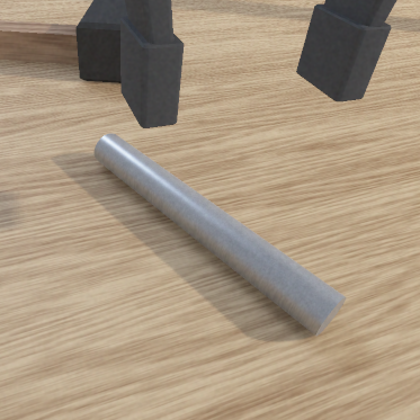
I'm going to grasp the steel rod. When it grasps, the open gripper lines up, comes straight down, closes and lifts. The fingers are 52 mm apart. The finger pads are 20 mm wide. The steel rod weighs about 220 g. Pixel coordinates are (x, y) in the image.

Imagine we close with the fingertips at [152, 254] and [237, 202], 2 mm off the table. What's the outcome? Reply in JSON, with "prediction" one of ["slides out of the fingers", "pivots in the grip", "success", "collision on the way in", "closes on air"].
{"prediction": "success"}
